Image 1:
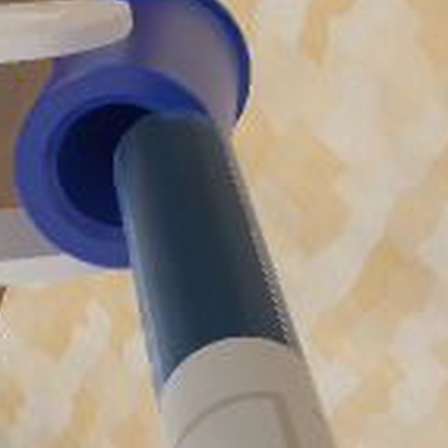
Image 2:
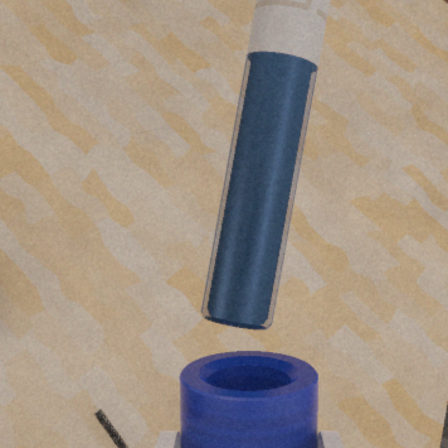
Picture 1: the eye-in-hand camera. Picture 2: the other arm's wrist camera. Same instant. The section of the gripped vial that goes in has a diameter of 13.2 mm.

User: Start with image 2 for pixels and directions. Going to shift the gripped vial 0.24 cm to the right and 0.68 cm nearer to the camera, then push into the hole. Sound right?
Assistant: Not yet. Swing the gripped vial's rear end 10° to the left and 9° nearer to the camera, pivoting on its tip. Then make that move, and guide it straight in.
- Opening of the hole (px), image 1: (120, 169)
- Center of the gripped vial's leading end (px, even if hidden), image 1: (173, 159)
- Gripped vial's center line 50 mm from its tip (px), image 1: (241, 419)
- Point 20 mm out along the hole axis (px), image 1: (101, 227)
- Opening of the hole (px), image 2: (249, 372)
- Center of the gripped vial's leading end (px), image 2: (235, 323)
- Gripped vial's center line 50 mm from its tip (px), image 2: (284, 51)
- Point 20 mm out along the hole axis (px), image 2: (248, 258)
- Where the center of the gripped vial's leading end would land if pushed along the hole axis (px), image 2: (235, 359)
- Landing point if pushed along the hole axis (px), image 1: (177, 141)
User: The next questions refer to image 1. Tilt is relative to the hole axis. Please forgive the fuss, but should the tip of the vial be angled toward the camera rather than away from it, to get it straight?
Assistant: No
